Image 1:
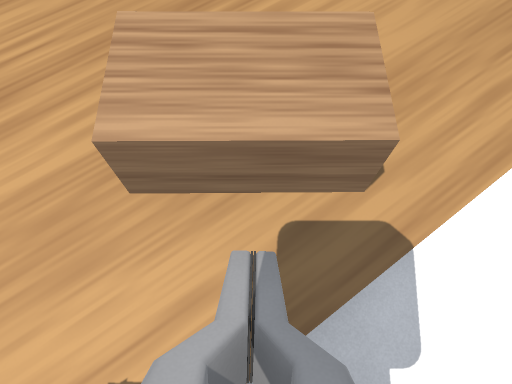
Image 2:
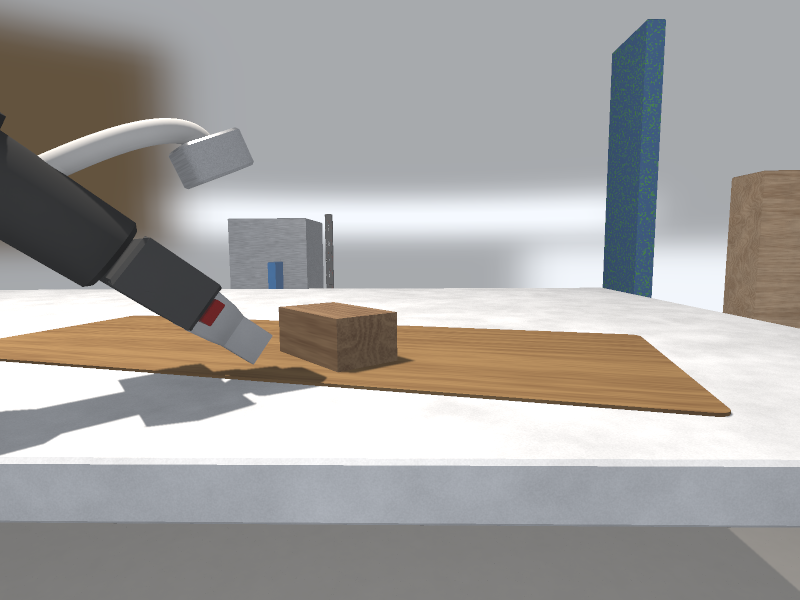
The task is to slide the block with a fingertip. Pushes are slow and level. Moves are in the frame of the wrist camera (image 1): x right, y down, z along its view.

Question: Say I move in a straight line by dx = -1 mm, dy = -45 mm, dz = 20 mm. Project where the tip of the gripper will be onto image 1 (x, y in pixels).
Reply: [249, 137]

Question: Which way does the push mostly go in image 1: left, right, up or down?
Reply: up

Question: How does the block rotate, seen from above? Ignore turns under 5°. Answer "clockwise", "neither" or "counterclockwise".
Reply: neither

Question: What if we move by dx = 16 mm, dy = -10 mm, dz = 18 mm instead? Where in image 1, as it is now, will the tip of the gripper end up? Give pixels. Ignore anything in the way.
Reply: [300, 238]

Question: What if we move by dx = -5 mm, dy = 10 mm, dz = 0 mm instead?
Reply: [234, 316]

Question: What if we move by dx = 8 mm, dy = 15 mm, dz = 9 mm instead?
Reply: [277, 323]

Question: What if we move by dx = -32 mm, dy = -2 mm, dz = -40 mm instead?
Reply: [73, 329]
